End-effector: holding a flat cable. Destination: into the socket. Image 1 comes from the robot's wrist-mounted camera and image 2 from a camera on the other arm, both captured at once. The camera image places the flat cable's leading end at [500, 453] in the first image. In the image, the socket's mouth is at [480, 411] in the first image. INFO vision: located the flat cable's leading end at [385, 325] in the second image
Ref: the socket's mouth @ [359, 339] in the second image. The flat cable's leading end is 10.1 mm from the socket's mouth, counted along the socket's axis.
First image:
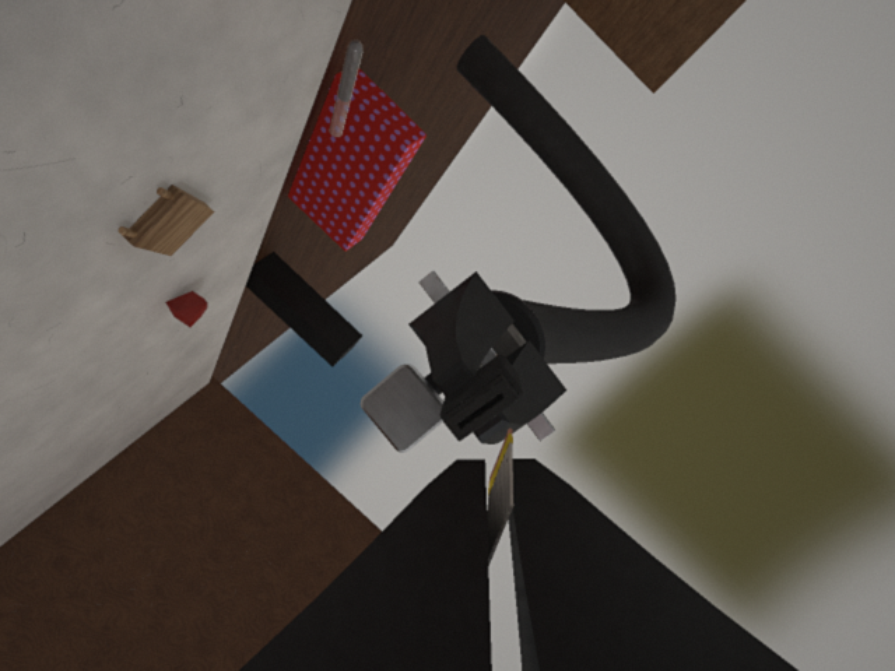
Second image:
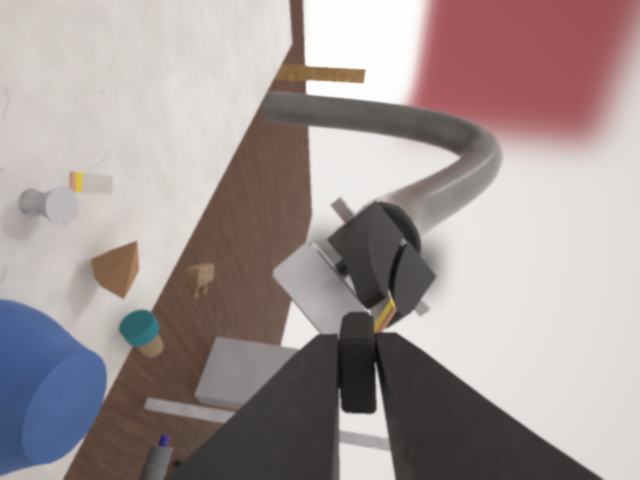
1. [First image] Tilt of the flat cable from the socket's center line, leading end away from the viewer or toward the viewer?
away

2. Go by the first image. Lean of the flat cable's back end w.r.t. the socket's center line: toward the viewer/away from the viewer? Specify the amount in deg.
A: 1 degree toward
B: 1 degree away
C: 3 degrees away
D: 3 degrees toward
D

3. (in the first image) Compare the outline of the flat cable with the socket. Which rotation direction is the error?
Counterclockwise

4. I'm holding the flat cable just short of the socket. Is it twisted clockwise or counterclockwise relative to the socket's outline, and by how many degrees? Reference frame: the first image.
Counterclockwise, 32 degrees.

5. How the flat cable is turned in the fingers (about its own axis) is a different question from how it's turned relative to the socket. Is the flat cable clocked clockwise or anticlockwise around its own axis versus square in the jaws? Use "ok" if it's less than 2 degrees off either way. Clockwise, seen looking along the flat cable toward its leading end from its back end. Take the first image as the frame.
clockwise

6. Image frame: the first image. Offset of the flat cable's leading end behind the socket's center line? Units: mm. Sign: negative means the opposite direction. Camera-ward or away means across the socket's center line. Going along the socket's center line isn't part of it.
7.5

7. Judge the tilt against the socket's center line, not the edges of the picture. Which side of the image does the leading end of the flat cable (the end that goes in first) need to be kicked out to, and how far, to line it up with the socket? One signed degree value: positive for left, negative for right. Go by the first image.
2°

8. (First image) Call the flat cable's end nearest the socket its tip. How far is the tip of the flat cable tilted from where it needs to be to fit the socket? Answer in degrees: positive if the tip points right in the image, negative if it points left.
+2°
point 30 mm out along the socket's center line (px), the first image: [478, 458]
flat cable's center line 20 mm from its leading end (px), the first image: [499, 488]
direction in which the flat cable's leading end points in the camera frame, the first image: [0.12, -0.13, 0.98]
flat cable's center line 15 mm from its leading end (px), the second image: [381, 309]
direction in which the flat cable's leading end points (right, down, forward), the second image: [-0.07, 0.19, -0.98]
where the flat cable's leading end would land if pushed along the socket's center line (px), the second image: [386, 338]
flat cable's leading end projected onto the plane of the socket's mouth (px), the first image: [499, 438]

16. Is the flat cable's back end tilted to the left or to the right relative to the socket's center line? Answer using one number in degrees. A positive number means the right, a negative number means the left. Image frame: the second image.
-4
